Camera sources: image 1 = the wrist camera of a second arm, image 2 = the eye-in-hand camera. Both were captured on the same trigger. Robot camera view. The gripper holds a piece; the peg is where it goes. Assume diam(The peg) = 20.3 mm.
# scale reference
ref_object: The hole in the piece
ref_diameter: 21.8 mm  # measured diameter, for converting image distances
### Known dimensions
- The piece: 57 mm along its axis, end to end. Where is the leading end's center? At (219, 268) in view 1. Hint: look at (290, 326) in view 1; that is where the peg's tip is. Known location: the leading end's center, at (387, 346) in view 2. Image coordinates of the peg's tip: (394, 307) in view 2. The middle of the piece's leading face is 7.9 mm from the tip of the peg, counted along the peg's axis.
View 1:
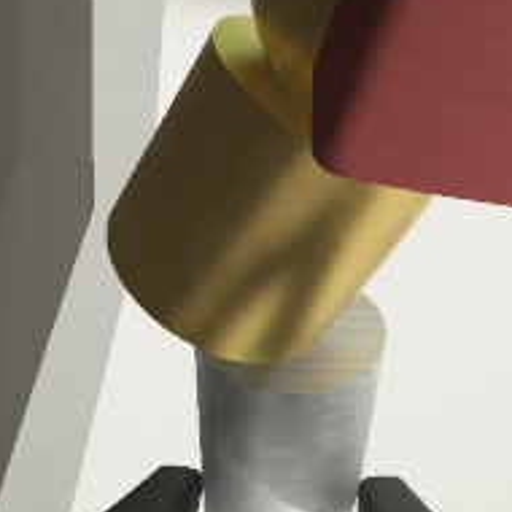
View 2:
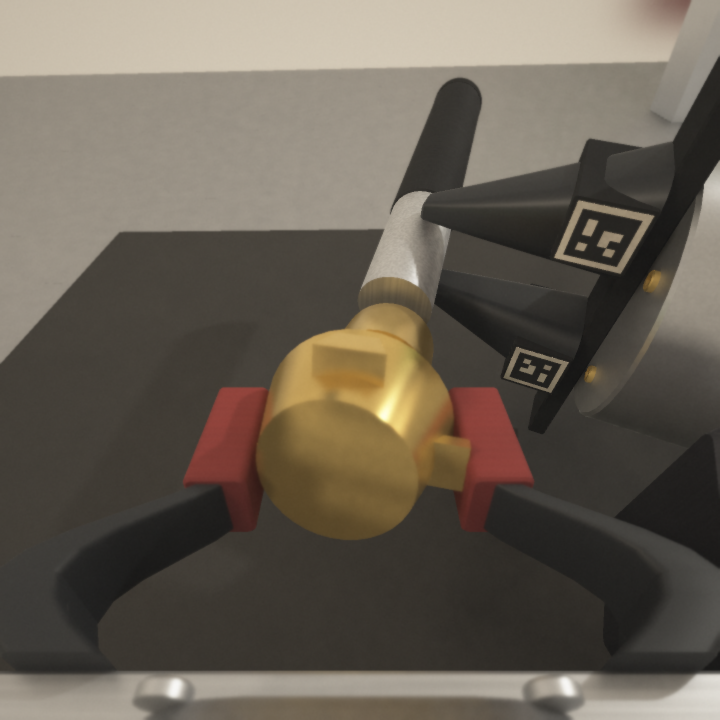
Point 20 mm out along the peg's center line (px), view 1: (299, 168)
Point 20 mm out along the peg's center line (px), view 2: (376, 362)
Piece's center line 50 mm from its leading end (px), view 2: (345, 448)
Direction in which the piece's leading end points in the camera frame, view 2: [0.20, -0.37, 0.91]
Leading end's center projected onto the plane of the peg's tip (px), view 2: (394, 326)
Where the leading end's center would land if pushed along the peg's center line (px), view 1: (220, 324)

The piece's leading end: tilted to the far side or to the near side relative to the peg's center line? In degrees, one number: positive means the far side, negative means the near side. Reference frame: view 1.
4

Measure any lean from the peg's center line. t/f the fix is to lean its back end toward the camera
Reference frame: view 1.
false

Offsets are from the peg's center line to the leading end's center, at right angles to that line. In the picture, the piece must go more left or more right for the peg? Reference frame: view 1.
More right

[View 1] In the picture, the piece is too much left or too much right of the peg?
Too much left

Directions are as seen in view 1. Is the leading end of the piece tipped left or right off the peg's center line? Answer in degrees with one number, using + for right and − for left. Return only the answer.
-27

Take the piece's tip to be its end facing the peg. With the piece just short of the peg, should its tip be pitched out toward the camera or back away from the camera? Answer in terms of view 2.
Out toward the camera
